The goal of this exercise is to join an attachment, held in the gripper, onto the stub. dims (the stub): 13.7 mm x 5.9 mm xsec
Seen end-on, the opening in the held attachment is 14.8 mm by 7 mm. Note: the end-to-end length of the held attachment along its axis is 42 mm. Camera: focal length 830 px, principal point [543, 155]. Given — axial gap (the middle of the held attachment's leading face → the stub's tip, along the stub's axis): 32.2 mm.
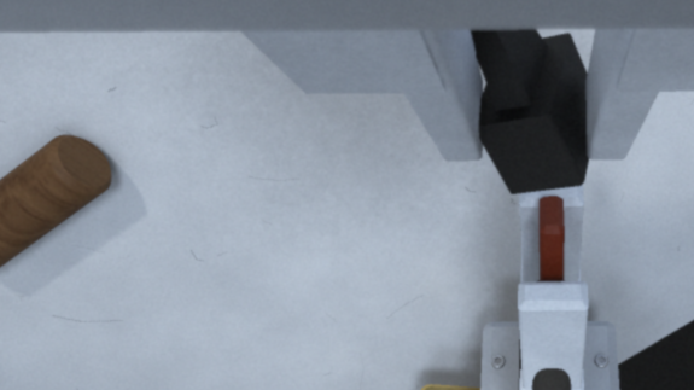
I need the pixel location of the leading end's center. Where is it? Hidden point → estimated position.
[556, 147]

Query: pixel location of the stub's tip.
[551, 210]

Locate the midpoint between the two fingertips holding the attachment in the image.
[534, 120]

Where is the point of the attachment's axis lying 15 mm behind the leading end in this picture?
[527, 88]

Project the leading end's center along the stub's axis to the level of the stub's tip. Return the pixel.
[556, 272]

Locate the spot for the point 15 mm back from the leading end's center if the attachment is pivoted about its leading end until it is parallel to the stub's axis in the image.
[557, 79]

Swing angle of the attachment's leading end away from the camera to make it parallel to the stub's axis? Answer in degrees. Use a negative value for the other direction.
-6

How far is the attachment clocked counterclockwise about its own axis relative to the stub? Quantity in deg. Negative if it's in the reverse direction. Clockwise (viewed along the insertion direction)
-13

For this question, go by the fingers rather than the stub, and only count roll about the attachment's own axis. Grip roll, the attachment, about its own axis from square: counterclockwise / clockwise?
Clockwise

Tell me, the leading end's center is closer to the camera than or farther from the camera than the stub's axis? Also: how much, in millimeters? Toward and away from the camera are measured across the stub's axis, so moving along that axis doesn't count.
20.8 mm closer

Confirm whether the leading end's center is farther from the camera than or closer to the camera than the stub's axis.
Closer

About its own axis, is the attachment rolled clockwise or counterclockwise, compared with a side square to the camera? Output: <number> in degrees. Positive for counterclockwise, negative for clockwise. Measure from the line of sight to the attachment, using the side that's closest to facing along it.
-28

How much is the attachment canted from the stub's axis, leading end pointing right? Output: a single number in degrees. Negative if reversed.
+21

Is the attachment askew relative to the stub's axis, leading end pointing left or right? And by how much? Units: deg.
21° right
